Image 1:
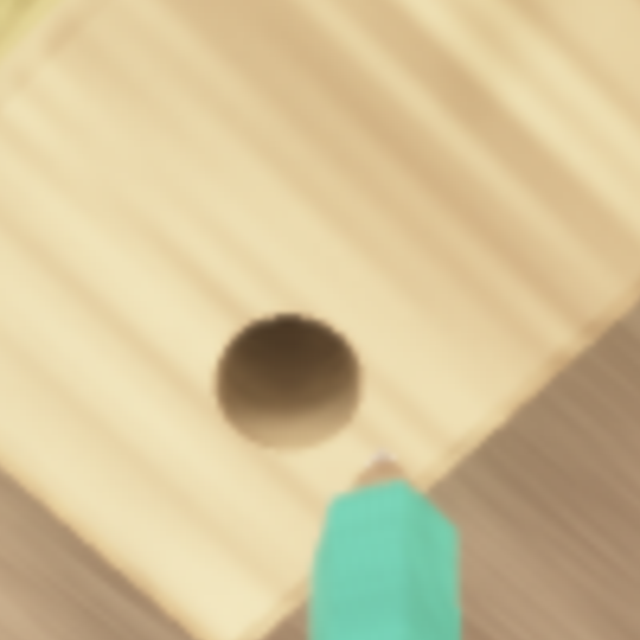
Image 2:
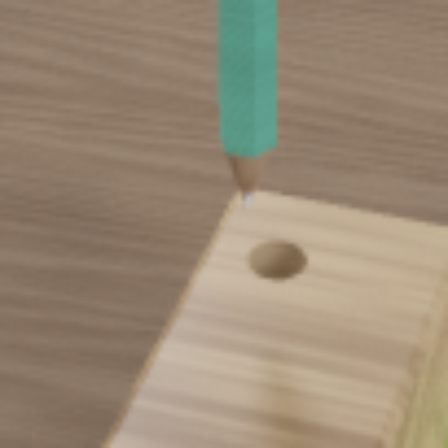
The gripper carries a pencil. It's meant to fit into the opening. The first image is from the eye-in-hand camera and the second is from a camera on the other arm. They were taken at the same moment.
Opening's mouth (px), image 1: (288, 383)
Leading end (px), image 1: (383, 457)
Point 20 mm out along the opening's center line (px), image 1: (282, 526)
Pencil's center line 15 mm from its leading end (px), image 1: (383, 572)
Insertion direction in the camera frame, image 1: [0.01, -0.51, 0.86]
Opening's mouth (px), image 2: (277, 260)
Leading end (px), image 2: (247, 205)
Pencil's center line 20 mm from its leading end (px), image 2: (247, 89)
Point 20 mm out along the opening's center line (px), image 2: (278, 153)
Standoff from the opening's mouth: 13.6 mm
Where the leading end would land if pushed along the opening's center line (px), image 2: (247, 276)
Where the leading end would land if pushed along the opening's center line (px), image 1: (382, 362)
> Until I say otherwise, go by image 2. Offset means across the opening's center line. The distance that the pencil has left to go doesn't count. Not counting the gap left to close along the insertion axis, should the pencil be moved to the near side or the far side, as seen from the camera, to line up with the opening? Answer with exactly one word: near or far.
far
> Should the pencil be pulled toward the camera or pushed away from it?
pushed
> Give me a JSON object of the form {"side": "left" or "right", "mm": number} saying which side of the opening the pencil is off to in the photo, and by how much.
{"side": "left", "mm": 4.4}
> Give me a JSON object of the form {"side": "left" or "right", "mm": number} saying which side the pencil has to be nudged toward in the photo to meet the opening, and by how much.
{"side": "right", "mm": 4.4}
